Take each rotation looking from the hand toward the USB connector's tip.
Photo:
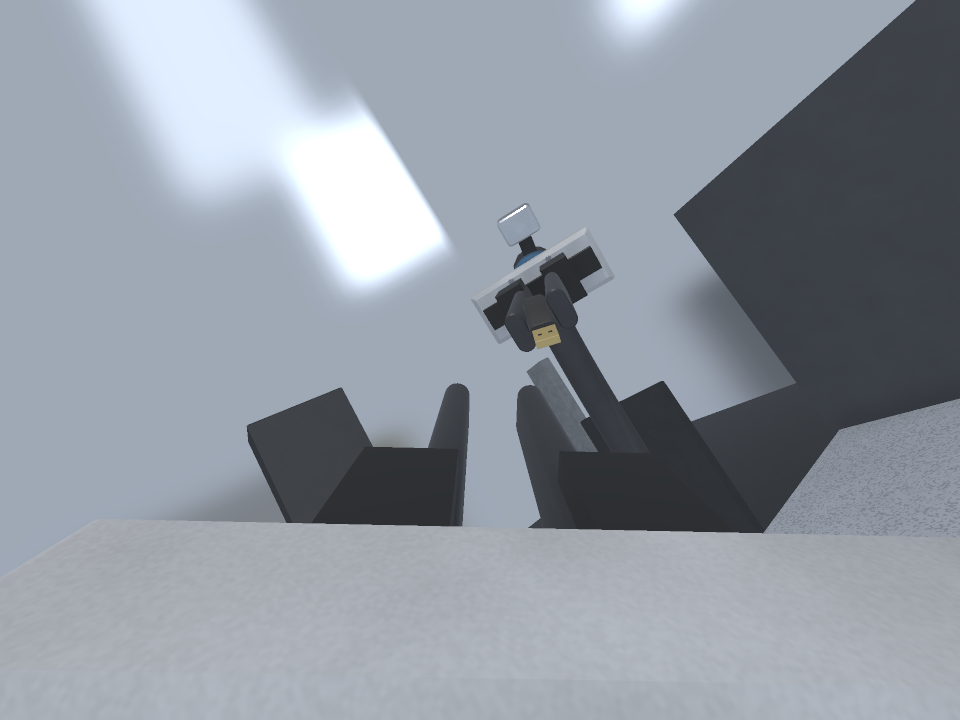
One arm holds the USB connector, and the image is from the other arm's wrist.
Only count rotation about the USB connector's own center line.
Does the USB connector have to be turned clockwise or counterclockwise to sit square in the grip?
Clockwise
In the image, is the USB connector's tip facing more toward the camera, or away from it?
Toward
